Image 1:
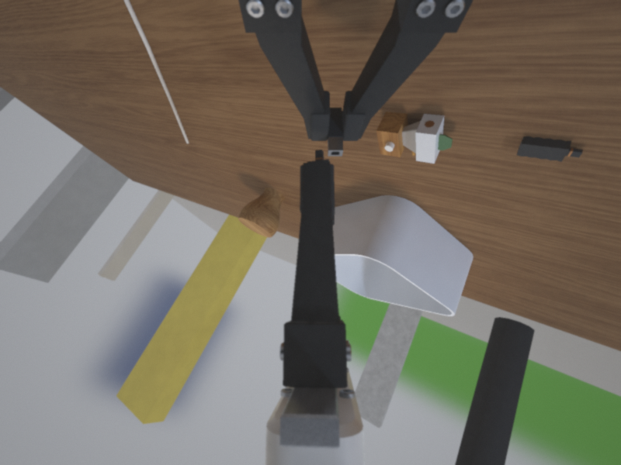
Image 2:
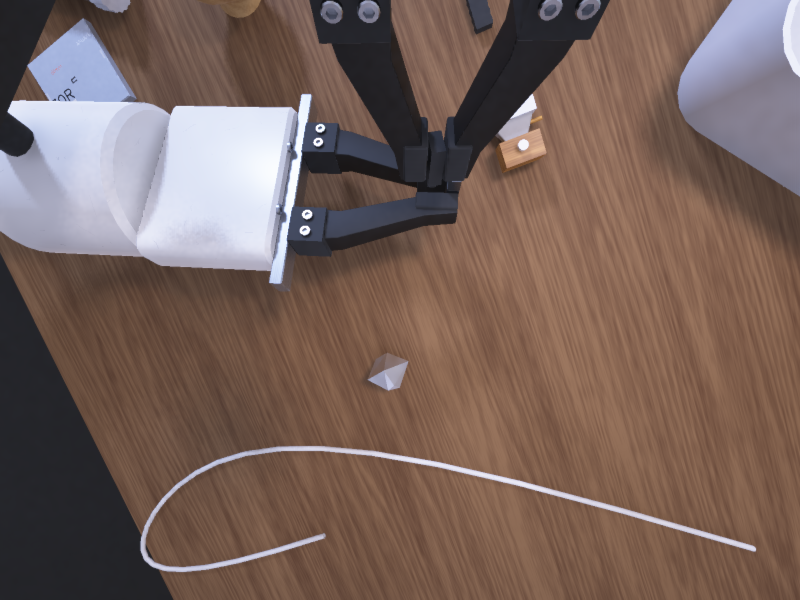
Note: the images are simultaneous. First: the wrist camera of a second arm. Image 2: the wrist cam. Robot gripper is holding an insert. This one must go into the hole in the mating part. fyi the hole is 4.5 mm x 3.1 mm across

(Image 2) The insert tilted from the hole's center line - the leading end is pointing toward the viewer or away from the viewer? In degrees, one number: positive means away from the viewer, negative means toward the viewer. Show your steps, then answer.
If it were straight, the insert would be seen about 33° from end-on
It's seen about 33° from end-on
Its rear end leans 33 - 33 = 0°
Answer: 0
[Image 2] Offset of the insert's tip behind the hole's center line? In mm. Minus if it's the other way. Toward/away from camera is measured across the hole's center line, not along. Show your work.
Image 2: leading end at (431, 183), hole at (455, 174)
Image 1: leading end at (319, 151), hole at (335, 153)
Let g be the gap along the axis, d the offset away from image 2's camera, and s the offset to the right in image 2
s ≈ -9.7 mm
In image 2 it looks -5.4 mm out along the axis: 0.58 g + 0.82 d + 0.04 s = -5.4
In image 1 it looks -1.2 mm out along the axis: 0.88 g + 0.1 d + 0.47 s = -1.2
Solving: g = 4.9 mm, d = -9.6 mm
Answer: -9.6
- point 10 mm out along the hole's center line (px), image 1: (335, 171)
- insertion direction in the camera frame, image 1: [0.00, -0.97, 0.24]
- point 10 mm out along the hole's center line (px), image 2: (458, 160)
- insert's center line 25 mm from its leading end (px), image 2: (436, 144)
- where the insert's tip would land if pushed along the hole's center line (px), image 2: (430, 190)
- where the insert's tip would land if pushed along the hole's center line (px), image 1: (318, 141)
